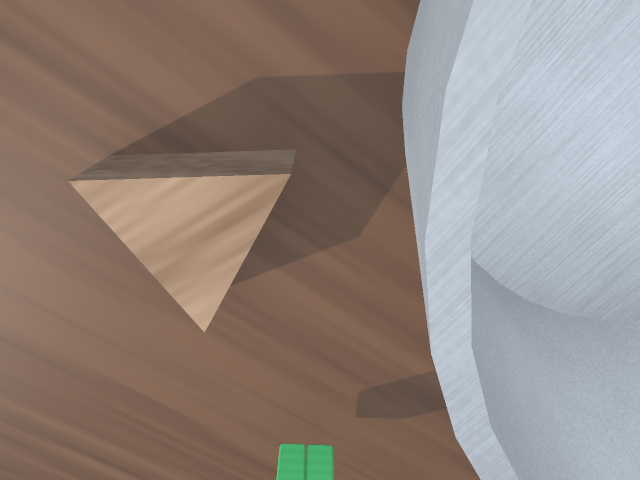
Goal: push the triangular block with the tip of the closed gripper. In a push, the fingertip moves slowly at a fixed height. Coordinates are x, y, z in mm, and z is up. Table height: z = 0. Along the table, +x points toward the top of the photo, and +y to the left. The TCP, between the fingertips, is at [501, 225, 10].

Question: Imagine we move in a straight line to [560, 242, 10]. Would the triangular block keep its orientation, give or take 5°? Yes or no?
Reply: No

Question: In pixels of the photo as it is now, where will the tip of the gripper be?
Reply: [214, 258]
